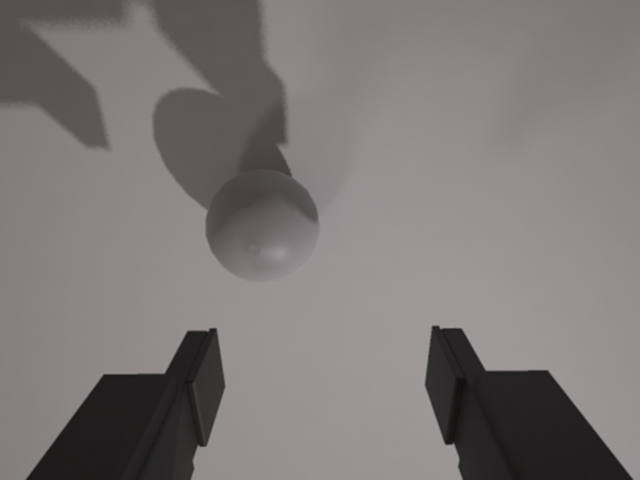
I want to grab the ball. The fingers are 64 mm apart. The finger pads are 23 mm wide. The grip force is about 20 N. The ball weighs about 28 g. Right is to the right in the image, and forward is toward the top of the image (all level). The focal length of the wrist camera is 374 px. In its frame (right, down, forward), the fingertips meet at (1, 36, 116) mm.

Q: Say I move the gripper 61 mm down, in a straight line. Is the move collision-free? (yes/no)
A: no
